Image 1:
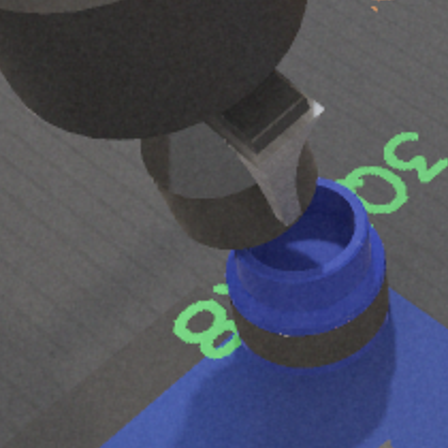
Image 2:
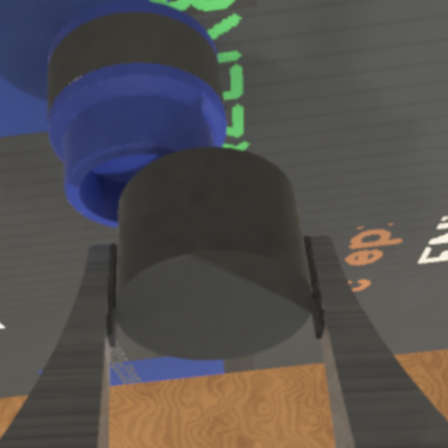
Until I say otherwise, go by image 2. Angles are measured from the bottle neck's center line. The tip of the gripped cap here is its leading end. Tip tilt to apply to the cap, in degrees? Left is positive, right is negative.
+2.5°
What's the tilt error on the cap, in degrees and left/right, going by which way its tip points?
2.5° right
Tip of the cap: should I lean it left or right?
Left.
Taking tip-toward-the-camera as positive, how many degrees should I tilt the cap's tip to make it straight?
11.4 degrees
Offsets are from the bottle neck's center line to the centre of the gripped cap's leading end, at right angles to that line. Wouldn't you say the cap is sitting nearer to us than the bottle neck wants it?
Yes
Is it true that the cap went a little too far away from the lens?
No
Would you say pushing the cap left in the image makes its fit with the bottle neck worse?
No
